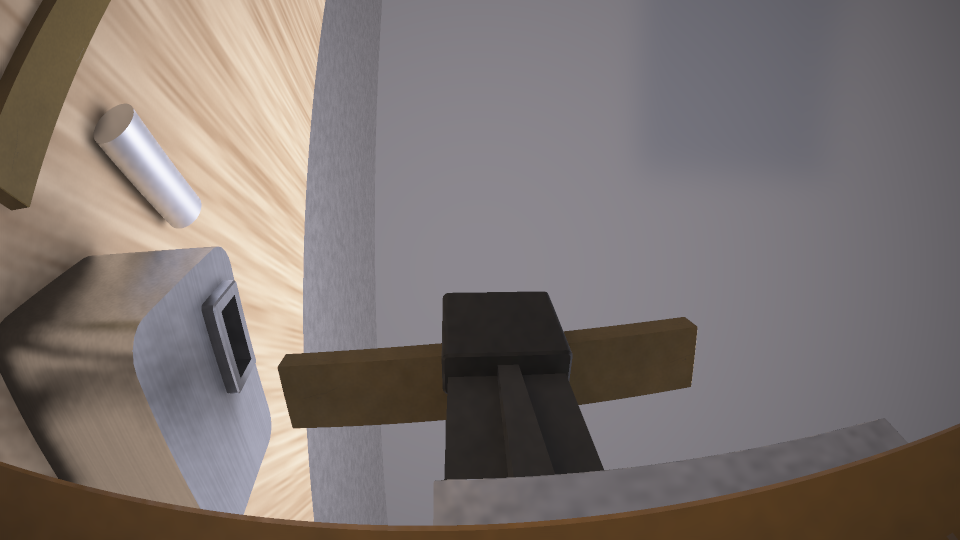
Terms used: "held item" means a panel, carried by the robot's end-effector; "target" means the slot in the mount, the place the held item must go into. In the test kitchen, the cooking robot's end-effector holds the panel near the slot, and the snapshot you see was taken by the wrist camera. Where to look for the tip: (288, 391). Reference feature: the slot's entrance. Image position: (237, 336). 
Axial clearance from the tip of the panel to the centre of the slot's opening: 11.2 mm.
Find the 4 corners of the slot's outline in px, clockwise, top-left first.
(234, 294), (251, 358), (240, 378), (221, 311)

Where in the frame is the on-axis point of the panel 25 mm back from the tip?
(391, 385)

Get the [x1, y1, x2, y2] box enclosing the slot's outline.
[221, 294, 251, 378]

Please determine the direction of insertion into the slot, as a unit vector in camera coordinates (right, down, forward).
[-1.00, 0.04, -0.06]

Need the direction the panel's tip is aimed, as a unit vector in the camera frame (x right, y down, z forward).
[-0.99, 0.08, -0.07]

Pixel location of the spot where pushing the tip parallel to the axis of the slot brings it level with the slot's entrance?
(246, 391)

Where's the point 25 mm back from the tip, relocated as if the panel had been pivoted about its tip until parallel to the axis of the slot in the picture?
(391, 390)

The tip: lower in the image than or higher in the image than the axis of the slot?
Lower

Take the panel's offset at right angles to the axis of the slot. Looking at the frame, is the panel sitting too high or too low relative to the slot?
Too low

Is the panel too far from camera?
Yes

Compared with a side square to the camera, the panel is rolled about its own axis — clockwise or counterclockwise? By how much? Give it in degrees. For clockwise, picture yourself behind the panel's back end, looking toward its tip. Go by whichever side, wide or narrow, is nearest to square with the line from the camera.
28° counterclockwise

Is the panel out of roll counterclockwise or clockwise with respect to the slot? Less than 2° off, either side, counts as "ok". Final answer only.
Clockwise

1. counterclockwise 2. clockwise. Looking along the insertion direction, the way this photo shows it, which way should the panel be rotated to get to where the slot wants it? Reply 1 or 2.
1

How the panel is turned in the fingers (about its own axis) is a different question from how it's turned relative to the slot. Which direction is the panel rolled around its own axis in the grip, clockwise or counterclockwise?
Clockwise
